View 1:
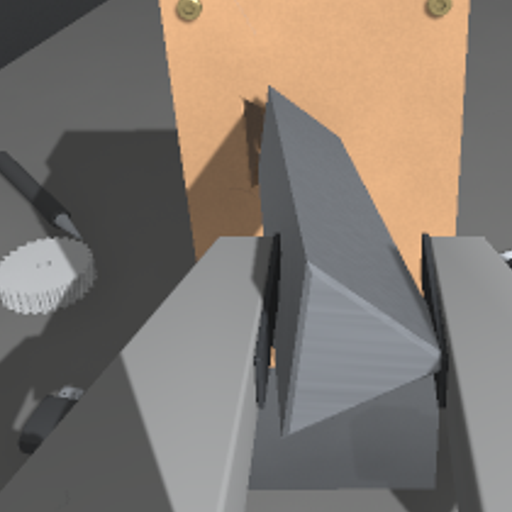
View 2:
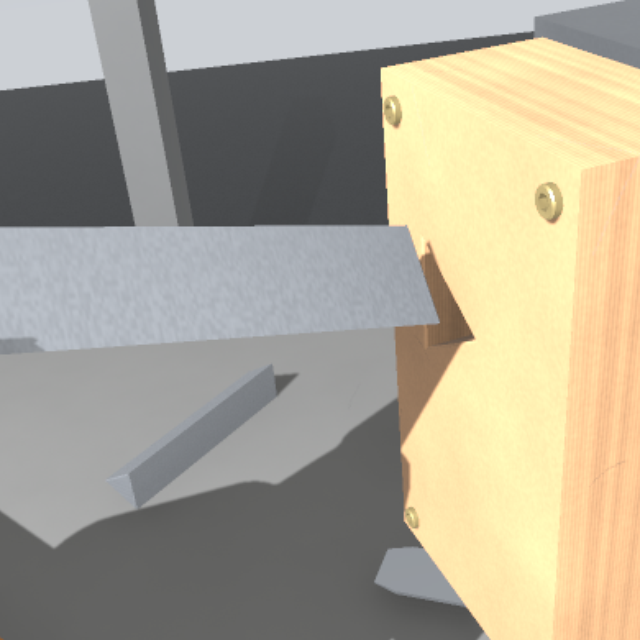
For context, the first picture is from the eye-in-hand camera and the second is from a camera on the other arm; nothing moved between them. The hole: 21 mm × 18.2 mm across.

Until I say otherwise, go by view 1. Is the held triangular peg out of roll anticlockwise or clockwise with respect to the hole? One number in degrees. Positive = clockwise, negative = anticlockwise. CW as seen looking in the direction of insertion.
10
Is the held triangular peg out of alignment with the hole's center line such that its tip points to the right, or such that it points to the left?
Left
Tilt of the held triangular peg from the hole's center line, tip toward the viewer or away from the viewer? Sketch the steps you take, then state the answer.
Tip at [288, 131]
50 mm back along its center line: [311, 216]
If it were straight, that would be at [265, 306]
The difference has a component of 84.7 px toward the viewer
At about 5.88 px/mm, that's 84.7 / 5.88 = 14.4 mm
Its back end leans asin(14.4 / 50) = 17° that way, so its tip points away from the viewer
Answer: Away
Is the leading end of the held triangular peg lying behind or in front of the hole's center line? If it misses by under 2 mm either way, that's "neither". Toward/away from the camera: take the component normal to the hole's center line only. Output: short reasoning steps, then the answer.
View 1: tip at [288, 131], hole at [276, 145]
View 2: tip at [409, 288], hole at [439, 309]
Let g be the gap along the axis, d the offset away from view 1's camera, and s the offset to the right in view 1
s ≈ 1.9 mm
In view 1 it looks -3.1 mm out along the axis: 0.51 g + 0.86 d - 0.01 s = -3.1
In view 2 it looks 3.7 mm out along the axis: 0.92 g + 0.26 d - 0.29 s = 3.7
Solving: g = 6.8 mm, d = -7.6 mm
Answer: In front
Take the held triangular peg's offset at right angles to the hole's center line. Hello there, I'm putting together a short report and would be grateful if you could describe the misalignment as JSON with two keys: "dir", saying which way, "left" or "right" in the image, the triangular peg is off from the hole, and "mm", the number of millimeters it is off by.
{"dir": "right", "mm": 1.9}
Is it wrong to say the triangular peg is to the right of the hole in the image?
No
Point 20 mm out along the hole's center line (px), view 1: [268, 200]
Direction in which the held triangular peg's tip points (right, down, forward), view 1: [-0.14, -0.25, 0.96]
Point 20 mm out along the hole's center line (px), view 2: [328, 339]
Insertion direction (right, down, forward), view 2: [0.93, -0.26, 0.26]
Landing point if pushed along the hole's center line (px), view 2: [448, 278]
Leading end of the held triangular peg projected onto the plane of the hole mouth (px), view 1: [291, 114]
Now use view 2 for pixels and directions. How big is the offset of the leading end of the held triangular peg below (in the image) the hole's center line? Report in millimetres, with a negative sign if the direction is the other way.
-4.5
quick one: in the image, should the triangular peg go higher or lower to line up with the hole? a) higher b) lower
b
